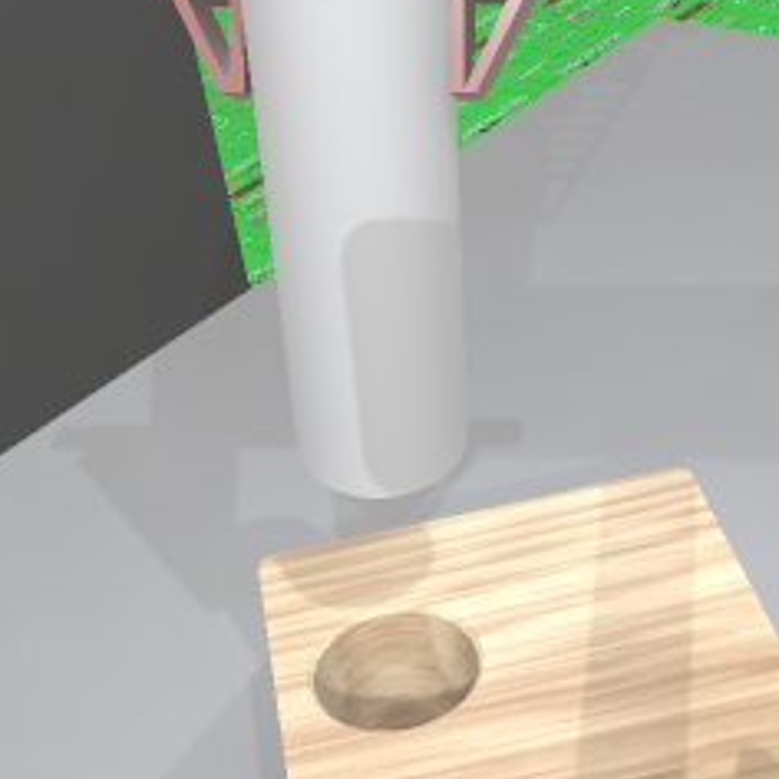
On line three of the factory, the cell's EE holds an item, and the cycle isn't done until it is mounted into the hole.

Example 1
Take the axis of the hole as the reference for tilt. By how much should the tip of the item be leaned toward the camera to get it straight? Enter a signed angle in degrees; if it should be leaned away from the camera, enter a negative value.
8°
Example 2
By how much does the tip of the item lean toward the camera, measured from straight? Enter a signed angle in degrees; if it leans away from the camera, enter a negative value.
-8°
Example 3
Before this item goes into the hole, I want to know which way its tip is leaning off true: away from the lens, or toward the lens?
Away from the lens
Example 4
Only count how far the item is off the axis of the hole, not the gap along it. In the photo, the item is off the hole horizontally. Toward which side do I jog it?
The left side
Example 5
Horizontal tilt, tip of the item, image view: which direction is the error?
Left
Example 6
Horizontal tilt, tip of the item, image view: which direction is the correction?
Right
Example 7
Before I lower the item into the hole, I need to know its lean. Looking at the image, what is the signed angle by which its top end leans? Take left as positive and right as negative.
-4°
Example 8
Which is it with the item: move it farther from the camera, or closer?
Move it closer to the camera, 10.2 mm.
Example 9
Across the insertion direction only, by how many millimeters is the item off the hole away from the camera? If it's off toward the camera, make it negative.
+10.2 mm
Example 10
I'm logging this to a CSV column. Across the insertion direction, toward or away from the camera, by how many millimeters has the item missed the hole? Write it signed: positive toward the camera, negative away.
-10.2
